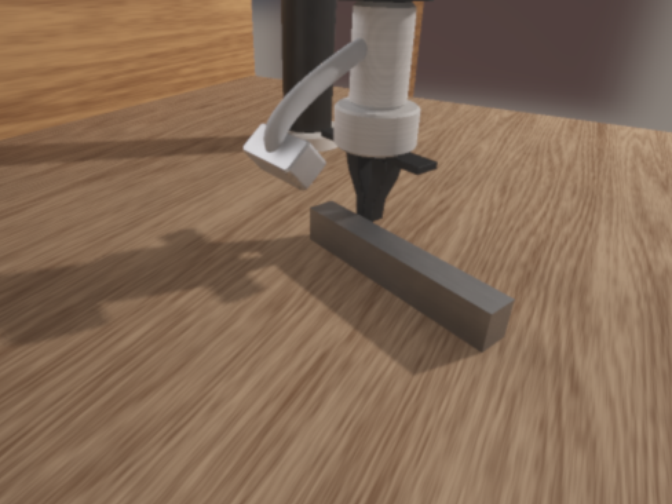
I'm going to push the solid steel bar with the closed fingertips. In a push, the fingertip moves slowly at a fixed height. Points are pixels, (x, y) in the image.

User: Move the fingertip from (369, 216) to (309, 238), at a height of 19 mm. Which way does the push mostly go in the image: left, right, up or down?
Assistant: left

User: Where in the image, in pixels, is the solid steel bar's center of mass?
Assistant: (394, 263)

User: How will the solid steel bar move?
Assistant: It slides, and turns counterclockwise by about 30° (seen from above).
